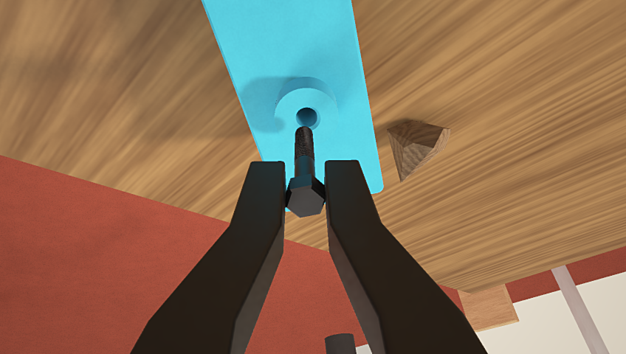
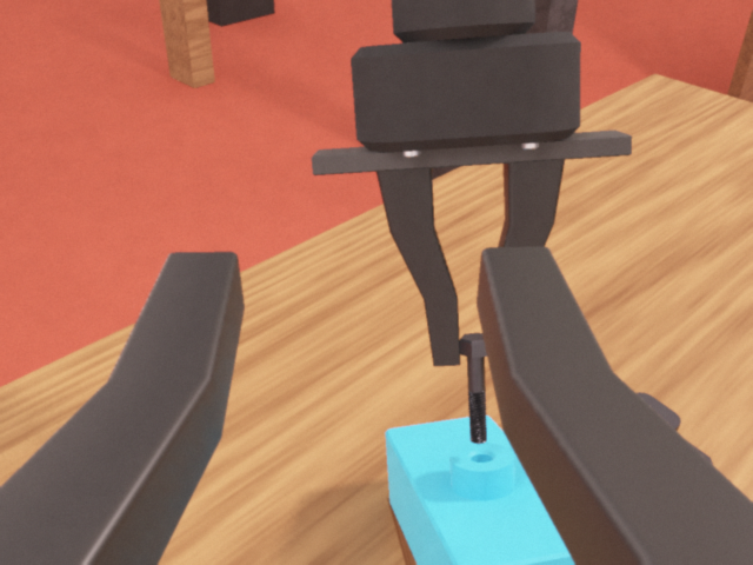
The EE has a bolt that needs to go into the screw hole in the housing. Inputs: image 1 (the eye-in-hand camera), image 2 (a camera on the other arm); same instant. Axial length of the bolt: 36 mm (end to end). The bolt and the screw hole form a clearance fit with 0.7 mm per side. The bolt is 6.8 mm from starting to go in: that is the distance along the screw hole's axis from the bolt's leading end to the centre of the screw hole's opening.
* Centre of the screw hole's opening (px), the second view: (481, 456)
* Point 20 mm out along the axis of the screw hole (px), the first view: (307, 148)
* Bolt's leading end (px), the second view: (478, 440)
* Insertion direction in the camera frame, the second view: [0.07, 0.97, 0.23]
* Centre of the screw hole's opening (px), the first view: (306, 118)
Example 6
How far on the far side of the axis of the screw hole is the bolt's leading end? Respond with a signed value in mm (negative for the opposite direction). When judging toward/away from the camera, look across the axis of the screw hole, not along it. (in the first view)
2.1
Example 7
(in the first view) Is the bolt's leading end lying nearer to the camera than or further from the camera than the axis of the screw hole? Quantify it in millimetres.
Further, 2.1 mm
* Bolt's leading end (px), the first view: (303, 133)
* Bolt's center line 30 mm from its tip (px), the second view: (475, 355)
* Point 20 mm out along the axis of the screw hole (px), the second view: (479, 400)
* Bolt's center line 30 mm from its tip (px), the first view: (305, 188)
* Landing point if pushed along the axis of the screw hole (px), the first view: (303, 124)
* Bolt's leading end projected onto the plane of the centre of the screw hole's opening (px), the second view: (479, 459)
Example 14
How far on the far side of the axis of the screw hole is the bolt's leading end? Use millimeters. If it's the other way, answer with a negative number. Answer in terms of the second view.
-2.2
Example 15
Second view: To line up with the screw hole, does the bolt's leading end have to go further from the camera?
Yes
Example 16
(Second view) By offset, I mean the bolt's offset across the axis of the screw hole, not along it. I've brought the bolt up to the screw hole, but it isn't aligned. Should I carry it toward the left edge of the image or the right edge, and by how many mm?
The right edge, 0.8 mm
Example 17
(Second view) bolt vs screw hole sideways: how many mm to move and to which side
0.8 mm, right
